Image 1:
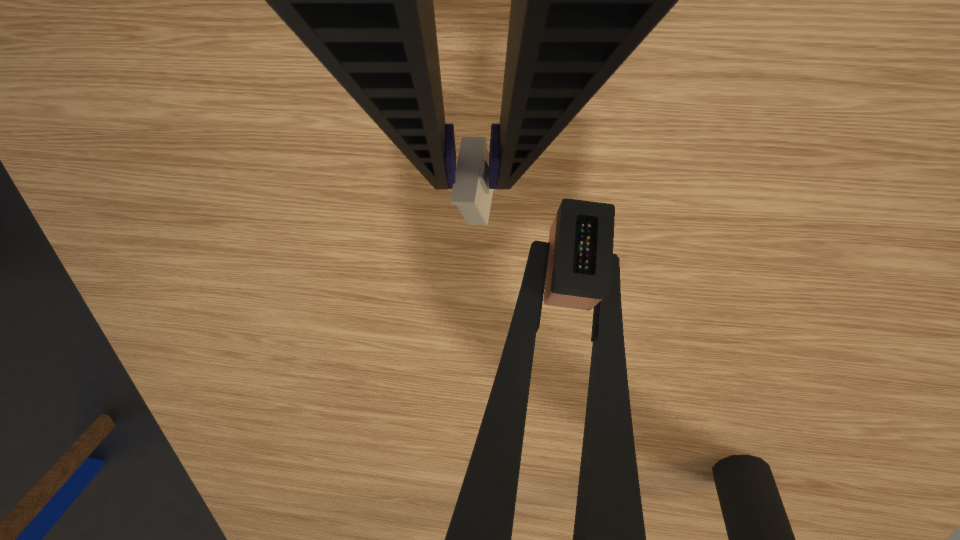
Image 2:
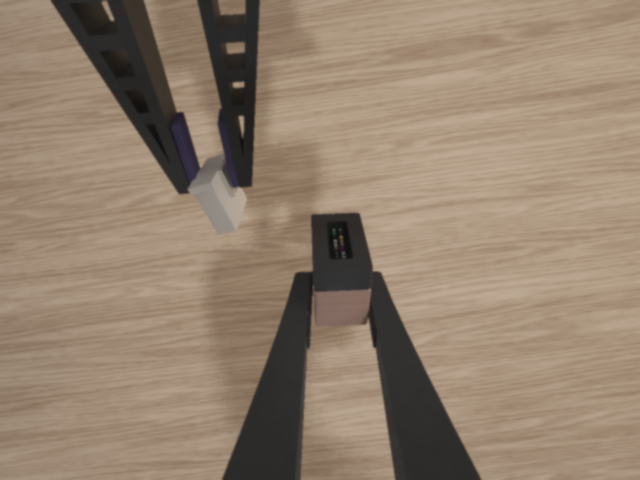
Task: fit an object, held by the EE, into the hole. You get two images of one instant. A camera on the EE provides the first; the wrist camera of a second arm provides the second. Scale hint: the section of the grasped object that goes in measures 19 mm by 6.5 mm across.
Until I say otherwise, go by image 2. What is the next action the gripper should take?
Tilt the object's rear end 15° right, pivoting on its leading end. Shift the object 32 mm right and 13 mm toward the camera. Then push it straight in.
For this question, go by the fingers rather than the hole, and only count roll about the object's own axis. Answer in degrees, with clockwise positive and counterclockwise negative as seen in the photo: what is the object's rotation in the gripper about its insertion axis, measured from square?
+9°
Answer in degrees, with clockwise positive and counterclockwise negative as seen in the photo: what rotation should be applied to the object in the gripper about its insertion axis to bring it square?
-9°
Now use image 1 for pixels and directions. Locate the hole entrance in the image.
[585, 244]
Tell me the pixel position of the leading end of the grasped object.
[482, 197]
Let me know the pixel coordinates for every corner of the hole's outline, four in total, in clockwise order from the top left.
[576, 214], [598, 216], [595, 275], [572, 272]
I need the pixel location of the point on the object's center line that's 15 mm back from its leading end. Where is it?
[470, 172]
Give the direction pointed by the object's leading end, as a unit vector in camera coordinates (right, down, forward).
[0.25, 0.33, 0.91]
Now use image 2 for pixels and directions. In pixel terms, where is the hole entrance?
[338, 238]
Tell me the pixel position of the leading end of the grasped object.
[233, 216]
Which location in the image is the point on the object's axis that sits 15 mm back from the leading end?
[212, 175]
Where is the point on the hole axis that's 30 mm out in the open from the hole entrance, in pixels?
[340, 145]
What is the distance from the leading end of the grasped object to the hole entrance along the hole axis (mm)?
4 mm
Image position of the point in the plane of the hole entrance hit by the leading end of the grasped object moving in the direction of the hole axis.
[235, 225]
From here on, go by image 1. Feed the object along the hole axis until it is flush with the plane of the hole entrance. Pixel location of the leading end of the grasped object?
[481, 202]
